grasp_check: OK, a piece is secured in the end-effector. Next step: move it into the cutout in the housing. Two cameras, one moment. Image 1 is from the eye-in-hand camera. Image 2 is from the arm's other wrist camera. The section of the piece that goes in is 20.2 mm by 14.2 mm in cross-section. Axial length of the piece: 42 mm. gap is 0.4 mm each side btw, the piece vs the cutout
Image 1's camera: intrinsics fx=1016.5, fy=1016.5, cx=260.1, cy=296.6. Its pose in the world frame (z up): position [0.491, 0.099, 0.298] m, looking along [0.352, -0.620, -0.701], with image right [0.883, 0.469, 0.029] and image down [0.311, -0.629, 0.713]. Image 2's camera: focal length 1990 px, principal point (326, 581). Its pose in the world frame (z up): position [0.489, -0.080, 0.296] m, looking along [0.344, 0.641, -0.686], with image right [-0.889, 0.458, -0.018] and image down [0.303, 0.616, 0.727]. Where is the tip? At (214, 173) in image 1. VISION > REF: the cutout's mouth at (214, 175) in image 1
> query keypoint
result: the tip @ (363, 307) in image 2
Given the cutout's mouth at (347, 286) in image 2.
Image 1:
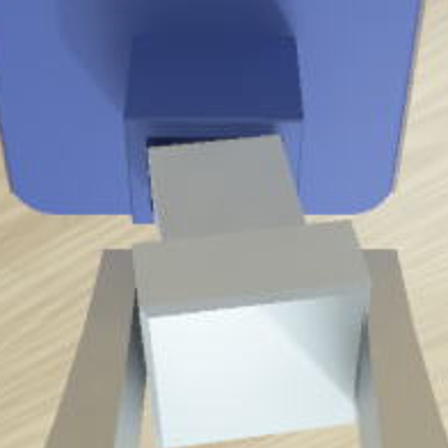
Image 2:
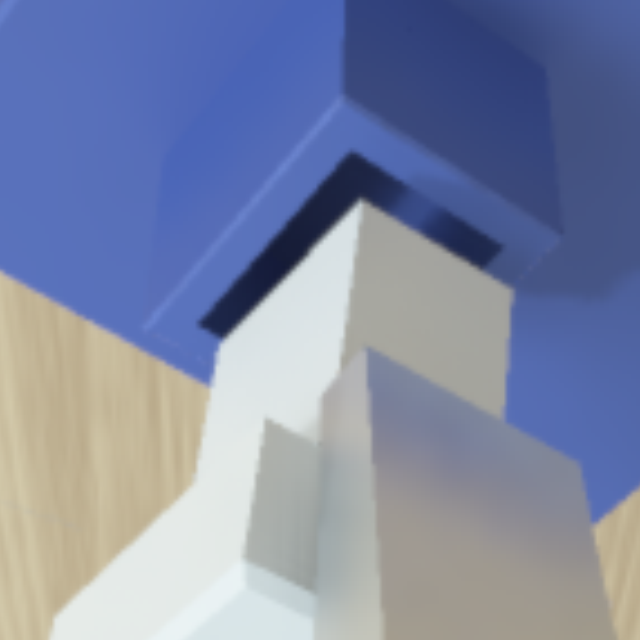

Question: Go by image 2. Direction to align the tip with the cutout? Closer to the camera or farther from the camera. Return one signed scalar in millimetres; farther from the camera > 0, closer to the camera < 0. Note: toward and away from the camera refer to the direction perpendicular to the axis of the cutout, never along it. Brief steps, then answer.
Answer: Image 2: tip at (363, 307), cutout at (347, 286)
Image 1: tip at (214, 173), cutout at (214, 175)
Let g be the gap along the axis, d the offset away from image 2's camera, and s the offset to the right in image 2
s ≈ 1.3 mm
In image 2 it looks 1.6 mm out along the axis: 0.62 g + 0.78 d = 1.6
In image 1 it looks -0.3 mm out along the axis: 0.62 g - 0.47 d - 0.63 s = -0.3
Solving: g = 1.5 mm, d = 0.9 mm
Final answer: -0.9
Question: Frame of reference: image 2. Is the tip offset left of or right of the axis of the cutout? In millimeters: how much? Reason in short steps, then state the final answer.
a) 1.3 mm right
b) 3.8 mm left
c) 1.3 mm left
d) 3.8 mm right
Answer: Tip at (363, 307), cutout at (347, 286)
Gap along the axis ≈ 1.4 mm
Pushed straight in, it lands at (363, 296)
Its miss has a component of 15.8 px right
Scale that way ≈ 12.56 px/mm
Offset = 15.8 / 12.56 = 1.3 mm
Final answer: a
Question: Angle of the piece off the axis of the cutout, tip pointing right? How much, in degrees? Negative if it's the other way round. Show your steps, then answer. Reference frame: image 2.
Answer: Tip at (363, 307)
10 mm back along its center line: (351, 401)
If it were straight, that would be at (362, 392)
The difference has a component of 11.3 px left
At about 13.15 px/mm, that's 11.3 / 13.15 = 0.9 mm
Its tail end leans asin(0.9 / 10) = 5° that way, so its tip points right
Final answer: 5
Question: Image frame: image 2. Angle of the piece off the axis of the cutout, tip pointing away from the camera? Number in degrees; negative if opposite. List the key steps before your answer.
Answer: Tip at (363, 307)
10 mm back along its center line: (351, 401)
If it were straight, that would be at (362, 392)
The difference has a component of 10.8 px farther from the camera
At about 9.97 px/mm, that's 10.8 / 9.97 = 1.1 mm
Its tail end leans asin(1.1 / 10) = 6° that way, so its tip points closer to the camera
Final answer: -6
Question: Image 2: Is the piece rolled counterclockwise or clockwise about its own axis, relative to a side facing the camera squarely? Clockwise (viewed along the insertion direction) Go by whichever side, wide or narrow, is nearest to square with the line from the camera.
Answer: Clockwise
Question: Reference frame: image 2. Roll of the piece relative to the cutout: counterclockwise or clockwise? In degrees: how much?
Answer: 1° counterclockwise
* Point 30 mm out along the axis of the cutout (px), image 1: (213, 311)
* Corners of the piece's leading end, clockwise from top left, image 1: (155, 148), (270, 137), (269, 195), (160, 207)
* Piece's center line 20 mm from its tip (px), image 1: (233, 260)
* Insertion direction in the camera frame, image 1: [-0.03, -0.71, 0.70]
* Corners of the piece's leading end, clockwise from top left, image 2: (367, 206), (491, 280), (359, 399), (241, 334)
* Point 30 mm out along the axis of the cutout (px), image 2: (343, 560)
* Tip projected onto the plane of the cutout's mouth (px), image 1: (214, 167)
